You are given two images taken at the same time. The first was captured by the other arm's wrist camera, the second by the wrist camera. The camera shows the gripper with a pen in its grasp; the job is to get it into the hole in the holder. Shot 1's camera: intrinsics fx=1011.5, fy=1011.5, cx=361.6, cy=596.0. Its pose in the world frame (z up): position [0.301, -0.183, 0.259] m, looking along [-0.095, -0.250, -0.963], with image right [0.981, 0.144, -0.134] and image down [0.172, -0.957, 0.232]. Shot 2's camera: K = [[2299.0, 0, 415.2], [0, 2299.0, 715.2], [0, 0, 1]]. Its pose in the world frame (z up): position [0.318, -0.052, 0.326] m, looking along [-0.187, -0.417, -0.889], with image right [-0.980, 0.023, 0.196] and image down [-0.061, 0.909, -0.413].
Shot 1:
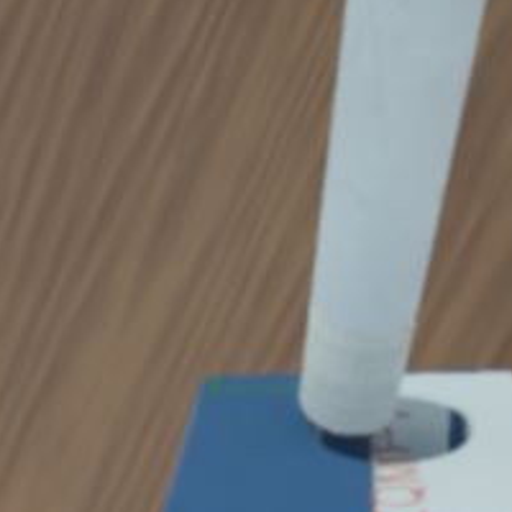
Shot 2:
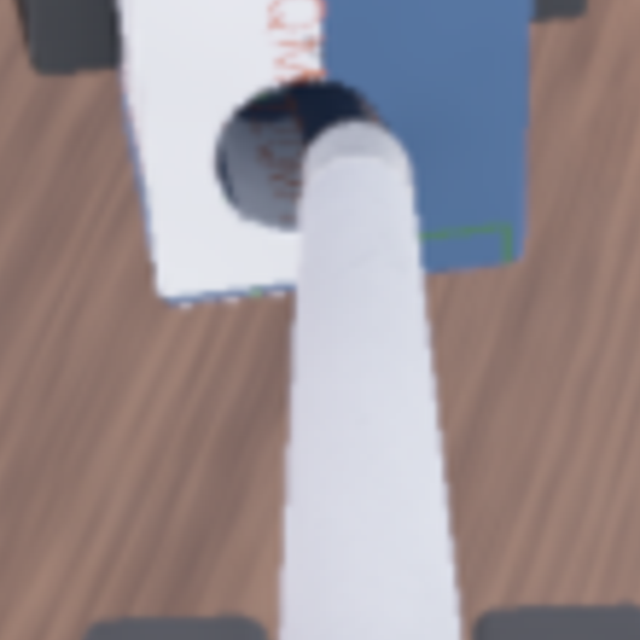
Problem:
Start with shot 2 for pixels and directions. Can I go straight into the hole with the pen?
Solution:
Not yet. Tilt the pen's back end 5 deg right and 19 deg to the far side, pivoting on its leading end. Shift the pen 4.5 mm left and 2.4 mm to the near side. Then guide it straight in.
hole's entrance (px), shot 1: (393, 425)
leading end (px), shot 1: (346, 407)
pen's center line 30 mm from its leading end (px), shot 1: (392, 137)
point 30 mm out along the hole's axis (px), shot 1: (394, 118)
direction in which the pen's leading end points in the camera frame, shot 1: [-0.14, 0.61, 0.78]
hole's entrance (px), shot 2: (301, 159)
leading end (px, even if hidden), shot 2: (356, 174)
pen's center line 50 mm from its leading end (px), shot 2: (361, 348)
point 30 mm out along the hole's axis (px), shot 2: (357, 343)
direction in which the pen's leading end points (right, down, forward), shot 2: [-0.03, -0.47, 0.88]
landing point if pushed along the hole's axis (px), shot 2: (353, 166)
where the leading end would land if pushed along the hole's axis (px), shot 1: (347, 420)
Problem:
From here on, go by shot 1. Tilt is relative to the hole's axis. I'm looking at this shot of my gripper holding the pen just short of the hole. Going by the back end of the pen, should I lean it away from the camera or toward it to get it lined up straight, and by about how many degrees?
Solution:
Away from the camera, 17°
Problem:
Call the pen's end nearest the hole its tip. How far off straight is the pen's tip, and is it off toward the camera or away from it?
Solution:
17°, away from the camera
